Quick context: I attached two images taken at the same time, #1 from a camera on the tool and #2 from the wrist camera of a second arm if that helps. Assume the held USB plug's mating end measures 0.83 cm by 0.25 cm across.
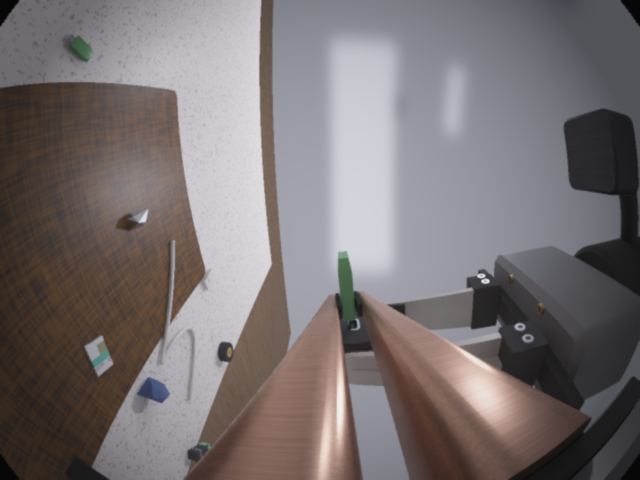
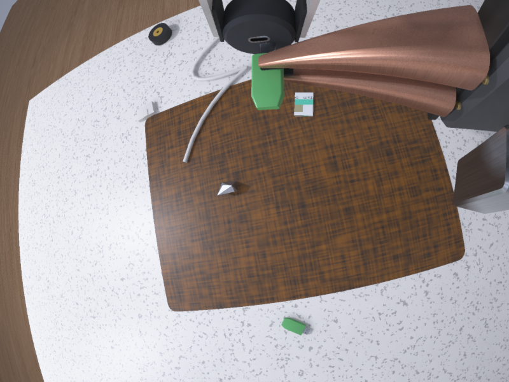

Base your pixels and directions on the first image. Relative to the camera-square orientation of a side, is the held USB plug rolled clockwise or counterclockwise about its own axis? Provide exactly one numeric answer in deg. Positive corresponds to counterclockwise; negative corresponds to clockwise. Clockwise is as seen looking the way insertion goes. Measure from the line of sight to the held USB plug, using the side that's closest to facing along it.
+1

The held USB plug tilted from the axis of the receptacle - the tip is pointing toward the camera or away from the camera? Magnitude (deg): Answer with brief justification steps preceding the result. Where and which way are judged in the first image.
Tip at (349, 325)
30 mm back along its center line: (344, 267)
If it were straight, that would be at (345, 266)
The difference has a component of 0.4 px toward the camera
At about 0.71 px/mm, that's 0.4 / 0.71 = 0.6 mm
Its back end leans asin(0.6 / 30) = 1° that way, so its tip points away from the camera
=> 1 degree away

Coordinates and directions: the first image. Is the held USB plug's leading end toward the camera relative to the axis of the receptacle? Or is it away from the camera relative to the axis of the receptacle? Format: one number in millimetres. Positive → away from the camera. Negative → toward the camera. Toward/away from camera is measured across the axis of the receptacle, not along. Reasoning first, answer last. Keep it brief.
The first image: tip at (349, 325), receptacle at (353, 324)
The second image: tip at (267, 43), receptacle at (259, 39)
Let g be the gap along the axis, d the offset away from the first image's camera, and s the offset to the right in the first image
s ≈ -2.2 mm
In the first image it looks -0.5 mm out along the axis: 0.85 g + 0.53 d + 0.01 s = -0.5
In the second image it looks 4.3 mm across the axis (right is positive): -0.97 d - 0.23 s = 4.3
Solving: g = 1.9 mm, d = -3.9 mm
=> -3.9

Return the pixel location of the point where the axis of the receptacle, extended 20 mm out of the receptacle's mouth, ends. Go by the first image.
(351, 287)

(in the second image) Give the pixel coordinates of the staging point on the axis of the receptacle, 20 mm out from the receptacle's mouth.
(258, 73)

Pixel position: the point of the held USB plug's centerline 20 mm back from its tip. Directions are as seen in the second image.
(267, 78)

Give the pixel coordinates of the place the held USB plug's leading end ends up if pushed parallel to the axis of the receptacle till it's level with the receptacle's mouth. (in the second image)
(267, 40)

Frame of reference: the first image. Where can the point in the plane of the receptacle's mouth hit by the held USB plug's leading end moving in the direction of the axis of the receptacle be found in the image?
(349, 328)
